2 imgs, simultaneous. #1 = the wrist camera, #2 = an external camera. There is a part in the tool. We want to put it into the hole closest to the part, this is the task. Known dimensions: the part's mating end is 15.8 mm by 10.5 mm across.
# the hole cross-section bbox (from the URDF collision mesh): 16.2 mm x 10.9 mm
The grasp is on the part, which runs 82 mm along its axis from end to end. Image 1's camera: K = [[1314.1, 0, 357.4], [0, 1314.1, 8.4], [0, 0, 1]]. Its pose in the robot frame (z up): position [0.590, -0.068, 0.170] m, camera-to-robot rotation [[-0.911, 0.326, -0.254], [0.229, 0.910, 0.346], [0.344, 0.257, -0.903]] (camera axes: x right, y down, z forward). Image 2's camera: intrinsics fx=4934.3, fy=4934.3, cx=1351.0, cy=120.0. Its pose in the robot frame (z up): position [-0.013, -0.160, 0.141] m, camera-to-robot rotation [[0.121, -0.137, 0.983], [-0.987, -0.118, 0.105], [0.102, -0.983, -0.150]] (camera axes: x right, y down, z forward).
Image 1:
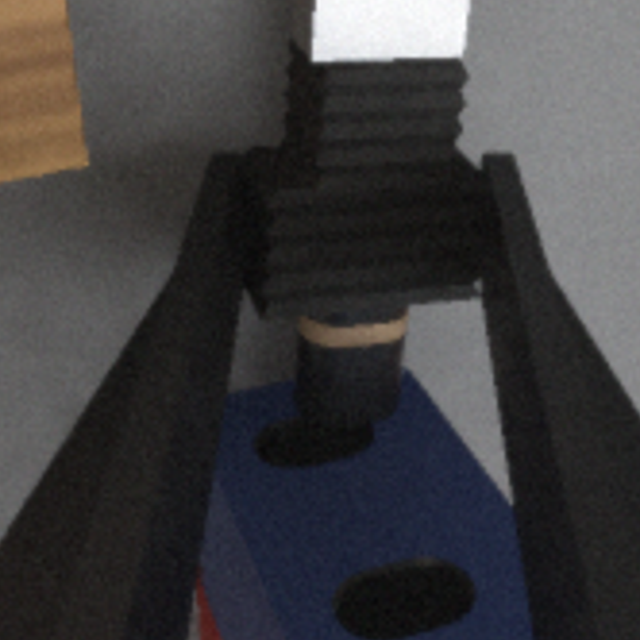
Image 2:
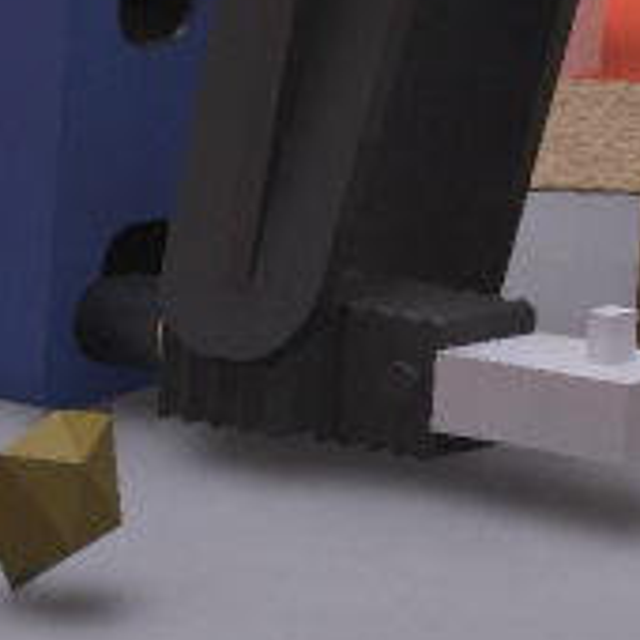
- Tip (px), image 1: x=346, y=405
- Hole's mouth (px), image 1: x=314, y=438
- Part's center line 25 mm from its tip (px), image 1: x=359, y=250
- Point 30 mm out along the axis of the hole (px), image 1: x=307, y=246
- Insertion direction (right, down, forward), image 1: [0.02, 0.96, 0.28]
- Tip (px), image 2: x=113, y=316
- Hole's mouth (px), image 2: x=140, y=269
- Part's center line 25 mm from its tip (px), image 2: x=278, y=345
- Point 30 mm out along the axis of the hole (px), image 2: x=350, y=307
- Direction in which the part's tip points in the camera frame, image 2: [-0.90, -0.12, 0.41]
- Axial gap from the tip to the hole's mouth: 1 mm
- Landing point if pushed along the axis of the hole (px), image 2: x=107, y=315
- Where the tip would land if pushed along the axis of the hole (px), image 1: x=346, y=409

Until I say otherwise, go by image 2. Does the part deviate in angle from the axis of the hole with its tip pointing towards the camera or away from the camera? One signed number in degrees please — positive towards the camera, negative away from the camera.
-6

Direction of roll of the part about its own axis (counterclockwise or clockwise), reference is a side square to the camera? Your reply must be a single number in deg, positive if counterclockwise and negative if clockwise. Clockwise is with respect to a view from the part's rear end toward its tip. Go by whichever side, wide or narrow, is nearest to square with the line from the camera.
+12

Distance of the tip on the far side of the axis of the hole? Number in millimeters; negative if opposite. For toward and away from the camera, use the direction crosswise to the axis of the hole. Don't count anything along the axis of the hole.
-5

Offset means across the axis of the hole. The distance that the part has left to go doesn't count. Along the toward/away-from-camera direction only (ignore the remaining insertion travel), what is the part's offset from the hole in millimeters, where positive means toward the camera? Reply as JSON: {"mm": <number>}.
{"mm": 5}

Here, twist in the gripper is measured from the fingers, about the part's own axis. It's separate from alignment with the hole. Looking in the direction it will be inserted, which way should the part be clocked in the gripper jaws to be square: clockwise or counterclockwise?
Clockwise

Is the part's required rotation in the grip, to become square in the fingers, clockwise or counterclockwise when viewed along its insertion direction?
Clockwise

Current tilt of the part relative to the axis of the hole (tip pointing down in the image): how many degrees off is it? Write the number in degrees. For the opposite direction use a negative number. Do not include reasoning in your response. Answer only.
+1

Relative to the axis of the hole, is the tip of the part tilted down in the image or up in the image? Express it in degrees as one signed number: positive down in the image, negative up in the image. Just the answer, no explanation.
+1

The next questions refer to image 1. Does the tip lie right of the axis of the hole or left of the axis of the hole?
Right

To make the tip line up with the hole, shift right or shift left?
Left
